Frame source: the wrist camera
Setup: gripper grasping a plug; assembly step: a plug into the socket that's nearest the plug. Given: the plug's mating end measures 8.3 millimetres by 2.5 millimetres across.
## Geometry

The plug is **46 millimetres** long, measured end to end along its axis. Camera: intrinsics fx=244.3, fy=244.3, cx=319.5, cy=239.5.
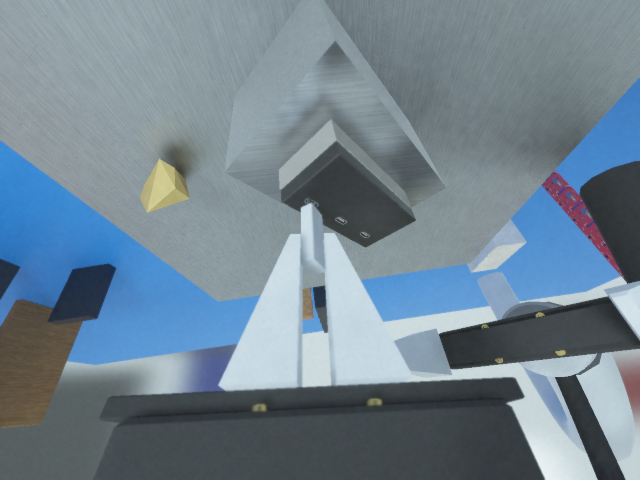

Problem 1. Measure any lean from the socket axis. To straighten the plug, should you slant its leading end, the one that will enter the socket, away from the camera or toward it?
toward

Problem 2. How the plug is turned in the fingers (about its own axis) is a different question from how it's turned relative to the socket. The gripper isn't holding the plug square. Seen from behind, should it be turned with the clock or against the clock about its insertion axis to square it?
It should be turned with the clock.

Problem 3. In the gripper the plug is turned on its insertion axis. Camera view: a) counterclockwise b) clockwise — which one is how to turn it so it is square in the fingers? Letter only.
b

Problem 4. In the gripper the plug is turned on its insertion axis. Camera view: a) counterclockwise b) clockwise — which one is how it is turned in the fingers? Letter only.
a

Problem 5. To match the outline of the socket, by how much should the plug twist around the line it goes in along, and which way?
Anticlockwise, 15°.

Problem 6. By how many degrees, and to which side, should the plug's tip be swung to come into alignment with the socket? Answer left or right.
4 degrees, left

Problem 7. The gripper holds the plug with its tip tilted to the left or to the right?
The tip is tilted to the right.
